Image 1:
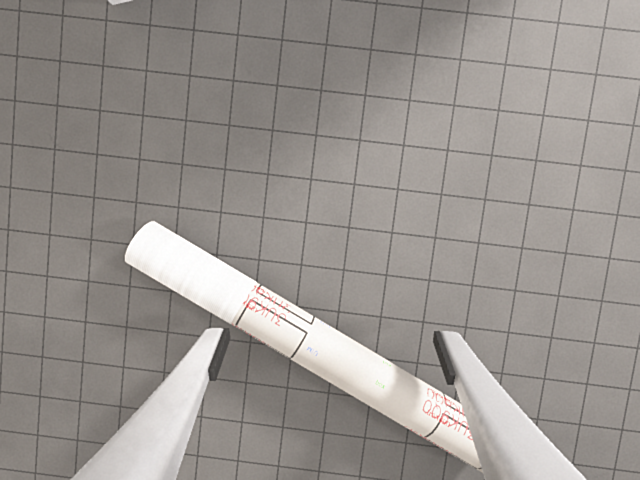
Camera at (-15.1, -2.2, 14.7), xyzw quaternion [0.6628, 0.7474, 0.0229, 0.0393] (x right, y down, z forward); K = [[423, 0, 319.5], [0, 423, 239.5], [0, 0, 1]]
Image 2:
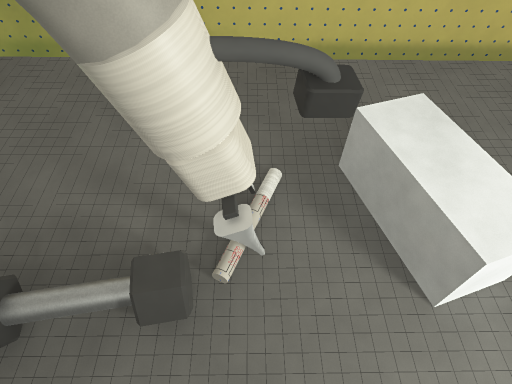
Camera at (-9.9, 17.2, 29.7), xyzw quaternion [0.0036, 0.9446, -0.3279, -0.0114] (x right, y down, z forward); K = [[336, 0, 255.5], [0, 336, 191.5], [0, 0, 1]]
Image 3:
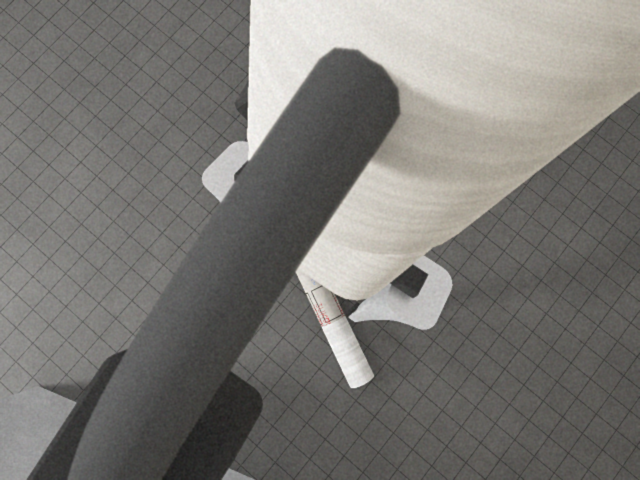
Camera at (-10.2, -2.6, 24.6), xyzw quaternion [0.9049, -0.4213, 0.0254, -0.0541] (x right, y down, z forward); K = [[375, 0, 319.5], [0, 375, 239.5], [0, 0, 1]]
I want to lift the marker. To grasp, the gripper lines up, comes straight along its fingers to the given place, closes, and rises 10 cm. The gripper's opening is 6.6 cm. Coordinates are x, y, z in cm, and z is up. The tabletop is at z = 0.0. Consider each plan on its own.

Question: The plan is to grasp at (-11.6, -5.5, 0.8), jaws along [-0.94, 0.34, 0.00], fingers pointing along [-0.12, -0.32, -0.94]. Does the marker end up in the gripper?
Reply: Yes

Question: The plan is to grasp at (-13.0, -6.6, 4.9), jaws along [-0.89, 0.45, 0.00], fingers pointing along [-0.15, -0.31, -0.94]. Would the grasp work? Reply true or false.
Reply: false

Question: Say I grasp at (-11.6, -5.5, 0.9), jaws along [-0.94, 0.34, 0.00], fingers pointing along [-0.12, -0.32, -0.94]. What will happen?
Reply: It's held firmly, and lifts cleanly.

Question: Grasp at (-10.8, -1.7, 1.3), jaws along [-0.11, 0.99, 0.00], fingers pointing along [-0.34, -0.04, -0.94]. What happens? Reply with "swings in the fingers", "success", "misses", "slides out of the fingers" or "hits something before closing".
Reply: slides out of the fingers

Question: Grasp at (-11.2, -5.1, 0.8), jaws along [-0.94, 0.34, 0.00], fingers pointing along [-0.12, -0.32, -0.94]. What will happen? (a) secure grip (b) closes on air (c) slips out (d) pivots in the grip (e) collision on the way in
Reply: a
